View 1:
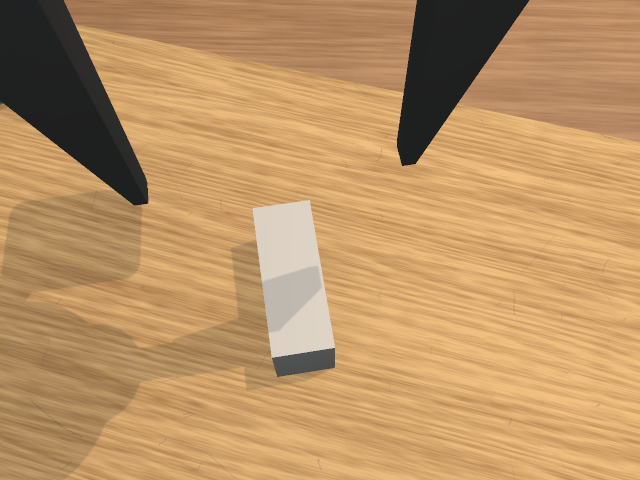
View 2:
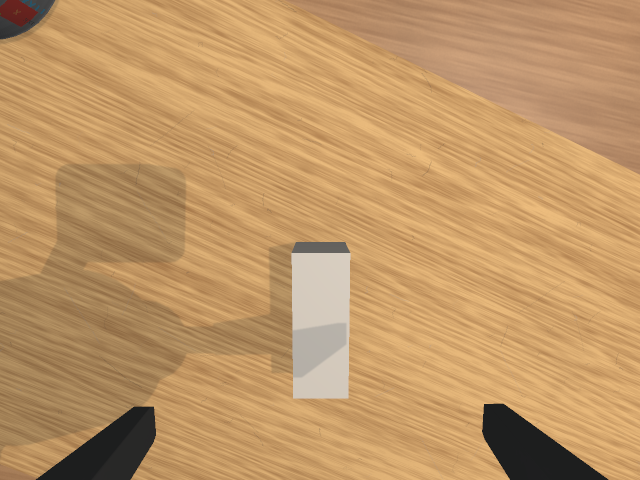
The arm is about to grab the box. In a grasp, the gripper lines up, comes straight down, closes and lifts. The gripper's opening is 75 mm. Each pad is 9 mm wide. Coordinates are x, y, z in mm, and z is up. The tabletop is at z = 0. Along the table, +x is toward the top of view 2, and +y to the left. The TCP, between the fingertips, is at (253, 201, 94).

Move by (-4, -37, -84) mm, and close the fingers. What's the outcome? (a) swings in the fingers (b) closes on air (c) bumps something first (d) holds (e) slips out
c
